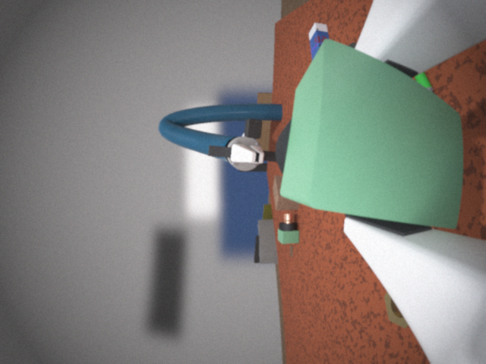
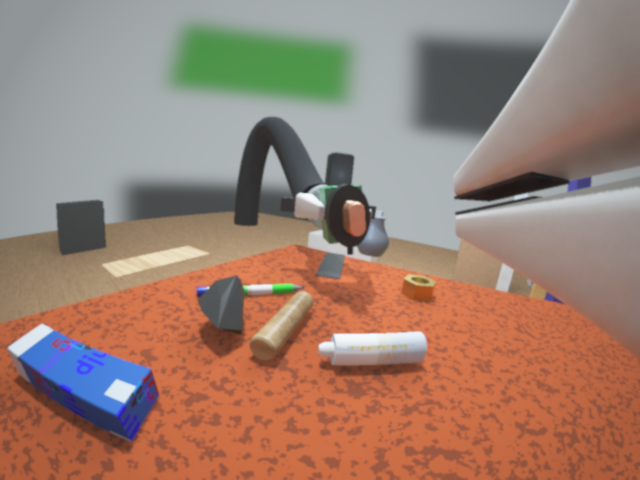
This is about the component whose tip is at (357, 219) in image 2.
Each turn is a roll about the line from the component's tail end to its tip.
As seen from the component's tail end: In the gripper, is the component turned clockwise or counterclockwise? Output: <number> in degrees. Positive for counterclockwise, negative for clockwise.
-11
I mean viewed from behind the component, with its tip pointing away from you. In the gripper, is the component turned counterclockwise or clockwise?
Clockwise
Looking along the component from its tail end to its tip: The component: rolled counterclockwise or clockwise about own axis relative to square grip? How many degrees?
11 degrees clockwise
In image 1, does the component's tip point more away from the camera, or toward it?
Away
